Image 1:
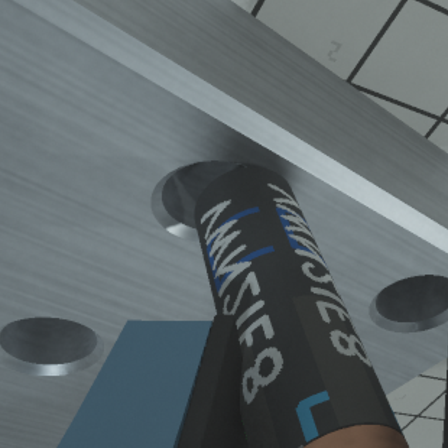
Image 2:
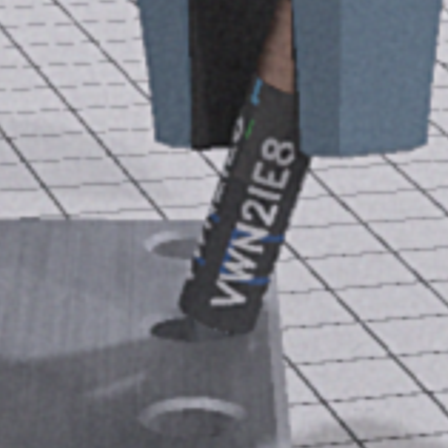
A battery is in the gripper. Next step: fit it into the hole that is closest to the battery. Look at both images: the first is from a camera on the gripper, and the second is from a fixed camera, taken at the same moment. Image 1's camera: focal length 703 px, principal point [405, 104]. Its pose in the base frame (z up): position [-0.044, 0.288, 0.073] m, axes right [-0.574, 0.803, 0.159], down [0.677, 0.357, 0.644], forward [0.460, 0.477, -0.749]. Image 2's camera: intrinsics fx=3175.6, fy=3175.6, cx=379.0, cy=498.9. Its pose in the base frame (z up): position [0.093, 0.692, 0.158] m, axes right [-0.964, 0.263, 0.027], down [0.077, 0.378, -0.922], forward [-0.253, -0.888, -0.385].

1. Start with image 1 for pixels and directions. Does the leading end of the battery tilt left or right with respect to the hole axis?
Left
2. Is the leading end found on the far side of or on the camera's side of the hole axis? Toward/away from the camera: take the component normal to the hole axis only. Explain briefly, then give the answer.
Image 1: leading end at [244, 206], hole at [215, 204]
Image 2: leading end at [215, 317], hole at [192, 324]
Let g be the gap along the axis, d the offset away from image 1's camera, and s the offset to the right in image 1
s ≈ 3.1 mm
In image 1 it looks 0.2 mm out along the axis: 0.74 g + 0.67 d - 0.02 s = 0.2
In image 2 it looks 0.9 mm out along the axis: 0.94 g - 0.2 d - 0.27 s = 0.9
Solving: g = 1.6 mm, d = -1.3 mm
Final answer: Camera's side
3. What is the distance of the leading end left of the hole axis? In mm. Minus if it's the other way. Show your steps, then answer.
Leading end at [244, 206], hole at [215, 204]
Gap along the axis ≈ 1.5 mm
Pushed straight in, it lands at [244, 196]
Its miss has a component of 29.0 px right
Scale that way ≈ 9.51 px/mm
Offset = 29.0 / 9.51 = 3.0 mm
Final answer: -3.0
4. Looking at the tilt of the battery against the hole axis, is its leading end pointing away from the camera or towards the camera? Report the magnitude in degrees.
13° away
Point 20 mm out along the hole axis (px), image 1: [205, 376]
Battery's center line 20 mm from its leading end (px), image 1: [291, 343]
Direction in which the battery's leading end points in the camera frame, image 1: [-0.38, -0.45, 0.81]
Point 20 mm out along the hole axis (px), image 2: [193, 176]
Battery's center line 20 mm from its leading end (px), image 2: [263, 177]
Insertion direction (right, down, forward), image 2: [-0.03, 0.92, 0.39]
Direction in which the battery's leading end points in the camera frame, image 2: [-0.32, 0.87, 0.37]
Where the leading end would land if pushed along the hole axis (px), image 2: [215, 328]
